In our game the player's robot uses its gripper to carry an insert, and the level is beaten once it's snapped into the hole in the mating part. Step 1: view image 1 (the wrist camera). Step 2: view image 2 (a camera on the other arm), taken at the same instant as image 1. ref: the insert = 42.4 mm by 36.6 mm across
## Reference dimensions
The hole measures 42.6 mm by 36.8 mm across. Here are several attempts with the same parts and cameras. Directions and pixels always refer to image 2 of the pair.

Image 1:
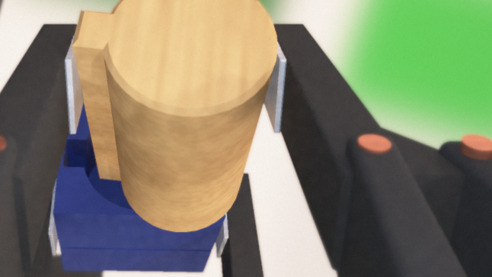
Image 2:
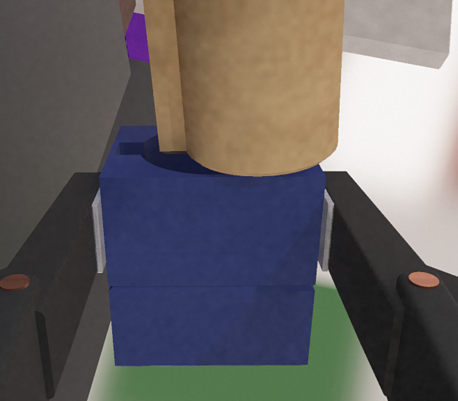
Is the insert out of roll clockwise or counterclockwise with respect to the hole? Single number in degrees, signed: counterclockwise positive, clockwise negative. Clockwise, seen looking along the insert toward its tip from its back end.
-7

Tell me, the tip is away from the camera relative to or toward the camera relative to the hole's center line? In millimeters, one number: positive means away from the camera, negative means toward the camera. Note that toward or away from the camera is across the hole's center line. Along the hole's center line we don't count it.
-7.0

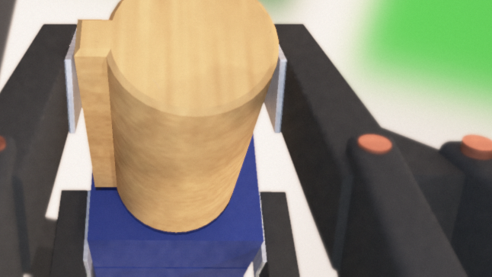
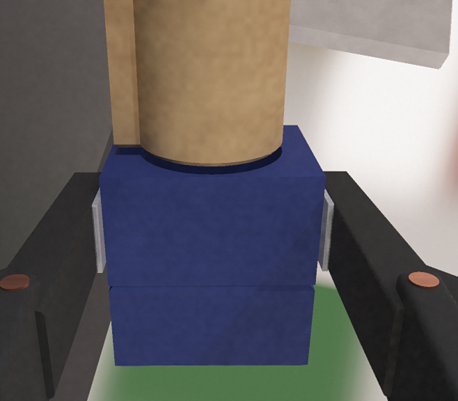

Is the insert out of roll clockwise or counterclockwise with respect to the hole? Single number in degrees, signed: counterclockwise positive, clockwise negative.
0

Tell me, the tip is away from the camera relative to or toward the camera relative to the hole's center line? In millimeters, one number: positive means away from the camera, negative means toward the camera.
-0.1

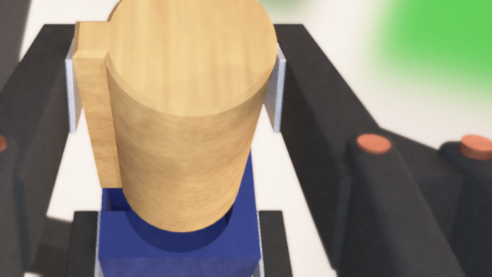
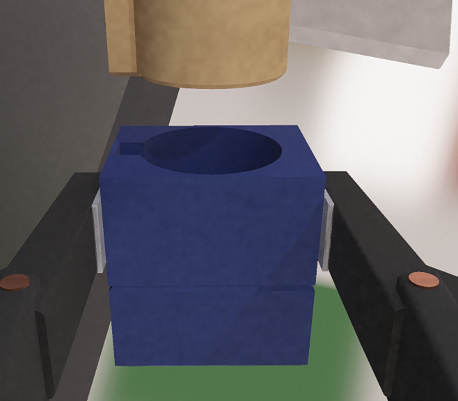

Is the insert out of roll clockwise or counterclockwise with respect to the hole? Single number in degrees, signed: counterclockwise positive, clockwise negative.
0

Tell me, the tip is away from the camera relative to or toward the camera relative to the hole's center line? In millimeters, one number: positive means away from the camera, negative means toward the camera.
0.0

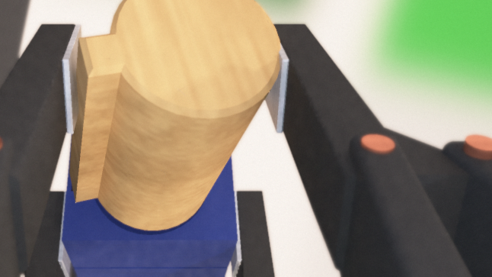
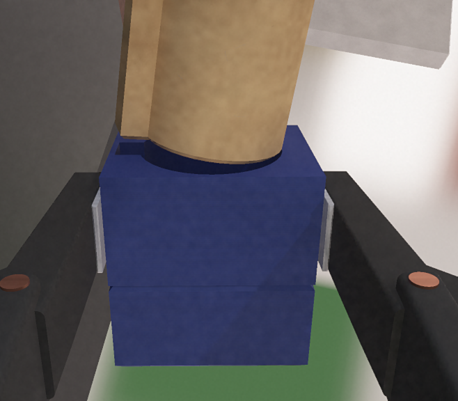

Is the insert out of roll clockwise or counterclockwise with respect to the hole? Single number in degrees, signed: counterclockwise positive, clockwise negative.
+16

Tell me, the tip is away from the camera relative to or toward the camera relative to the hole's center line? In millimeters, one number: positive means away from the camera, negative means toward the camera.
0.0

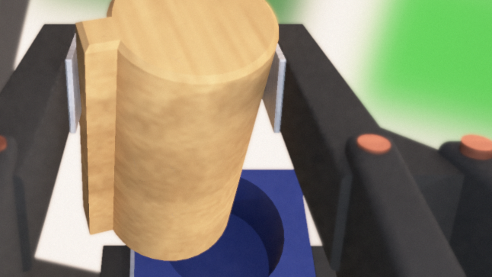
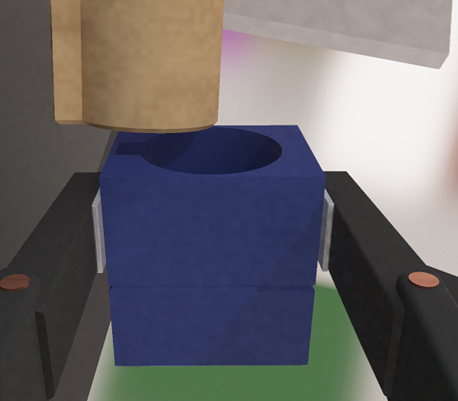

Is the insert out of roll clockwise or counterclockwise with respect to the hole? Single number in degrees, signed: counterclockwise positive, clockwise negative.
+16

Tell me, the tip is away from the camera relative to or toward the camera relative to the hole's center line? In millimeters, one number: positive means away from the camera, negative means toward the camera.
+6.3
